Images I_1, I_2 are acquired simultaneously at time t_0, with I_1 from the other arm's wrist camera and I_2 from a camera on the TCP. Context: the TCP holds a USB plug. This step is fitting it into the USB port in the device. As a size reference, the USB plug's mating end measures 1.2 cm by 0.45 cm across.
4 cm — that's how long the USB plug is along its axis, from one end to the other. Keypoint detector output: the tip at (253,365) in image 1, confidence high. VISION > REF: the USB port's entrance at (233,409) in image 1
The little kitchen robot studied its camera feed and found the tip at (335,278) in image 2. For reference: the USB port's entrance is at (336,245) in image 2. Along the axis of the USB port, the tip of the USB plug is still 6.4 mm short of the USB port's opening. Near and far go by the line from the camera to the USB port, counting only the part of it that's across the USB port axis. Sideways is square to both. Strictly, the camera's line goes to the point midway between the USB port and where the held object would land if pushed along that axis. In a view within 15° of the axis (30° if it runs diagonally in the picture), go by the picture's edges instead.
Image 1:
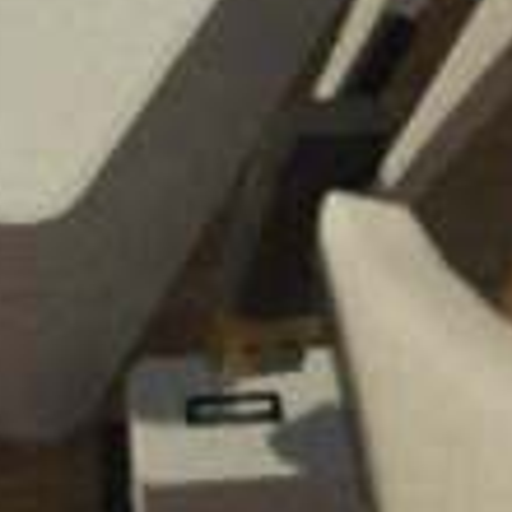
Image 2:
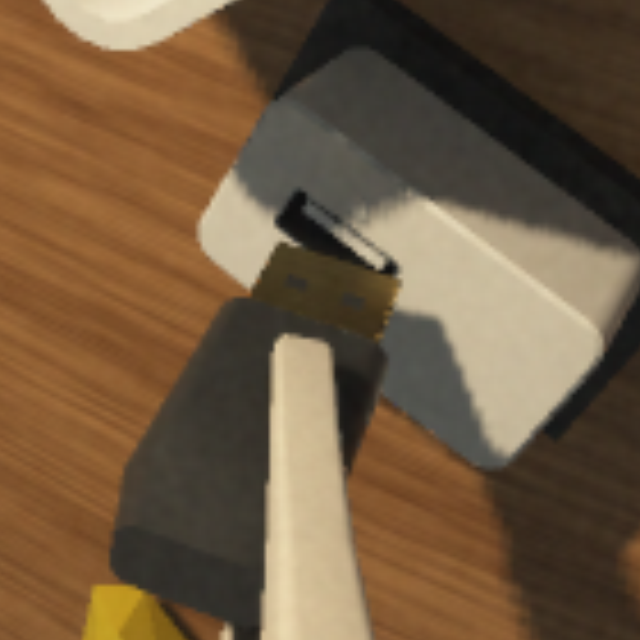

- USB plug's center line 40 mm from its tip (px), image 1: (339,116)
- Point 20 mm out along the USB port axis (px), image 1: (238,300)
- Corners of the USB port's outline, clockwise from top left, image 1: (183,397), (279,391), (284,420), (187,427)
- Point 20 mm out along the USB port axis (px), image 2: (235,340)
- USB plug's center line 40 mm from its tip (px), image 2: (190,577)
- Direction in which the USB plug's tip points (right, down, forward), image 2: [0.28, -0.36, 0.89]
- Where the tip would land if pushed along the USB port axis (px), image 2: (364,249)
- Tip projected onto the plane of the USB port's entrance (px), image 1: (251,399)

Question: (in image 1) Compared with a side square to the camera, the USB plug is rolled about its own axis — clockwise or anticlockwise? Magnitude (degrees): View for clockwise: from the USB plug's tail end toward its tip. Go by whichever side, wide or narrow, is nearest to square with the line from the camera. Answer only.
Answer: Anticlockwise, 36°

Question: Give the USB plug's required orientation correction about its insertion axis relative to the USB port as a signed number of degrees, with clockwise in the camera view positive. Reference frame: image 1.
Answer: 15°

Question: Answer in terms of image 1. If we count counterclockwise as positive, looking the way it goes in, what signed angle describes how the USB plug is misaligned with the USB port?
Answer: 15°

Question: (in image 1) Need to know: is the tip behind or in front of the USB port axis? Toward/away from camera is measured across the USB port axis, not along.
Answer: Behind

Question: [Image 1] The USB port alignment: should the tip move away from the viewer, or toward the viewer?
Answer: Toward

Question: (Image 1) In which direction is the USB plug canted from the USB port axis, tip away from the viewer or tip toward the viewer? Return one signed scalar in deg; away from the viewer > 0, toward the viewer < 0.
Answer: -3

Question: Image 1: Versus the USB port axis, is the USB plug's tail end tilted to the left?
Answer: No

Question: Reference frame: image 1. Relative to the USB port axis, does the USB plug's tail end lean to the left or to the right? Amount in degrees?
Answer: Right, 12°

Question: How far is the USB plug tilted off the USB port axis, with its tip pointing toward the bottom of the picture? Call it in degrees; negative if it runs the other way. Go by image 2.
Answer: -11

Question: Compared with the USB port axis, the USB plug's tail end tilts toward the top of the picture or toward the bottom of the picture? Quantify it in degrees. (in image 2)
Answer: Down, 11°
